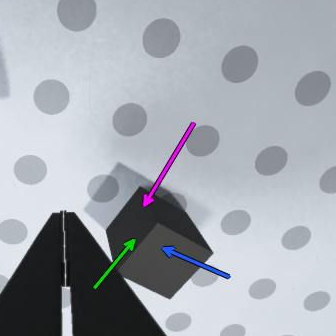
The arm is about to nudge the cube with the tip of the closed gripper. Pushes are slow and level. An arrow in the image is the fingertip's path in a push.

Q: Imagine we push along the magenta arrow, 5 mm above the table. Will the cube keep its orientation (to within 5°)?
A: No

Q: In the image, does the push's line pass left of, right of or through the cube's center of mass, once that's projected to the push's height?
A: Left of it

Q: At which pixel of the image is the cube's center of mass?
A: (154, 240)

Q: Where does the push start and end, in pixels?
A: From (193, 123) to (144, 204)
